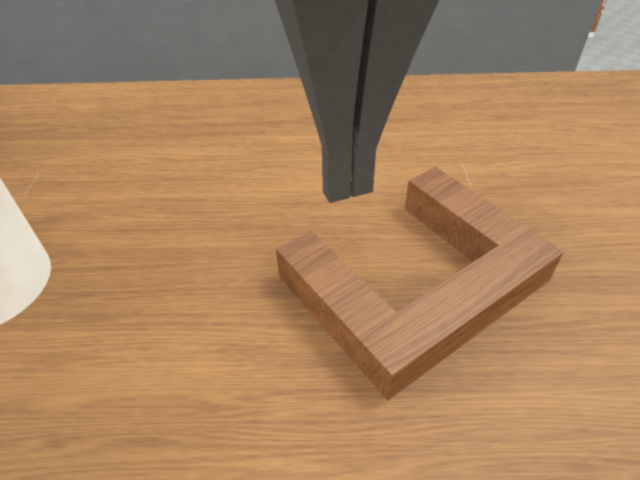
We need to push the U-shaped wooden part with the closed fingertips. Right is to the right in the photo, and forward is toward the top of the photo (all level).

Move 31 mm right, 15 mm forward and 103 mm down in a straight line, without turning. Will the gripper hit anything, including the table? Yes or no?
Yes
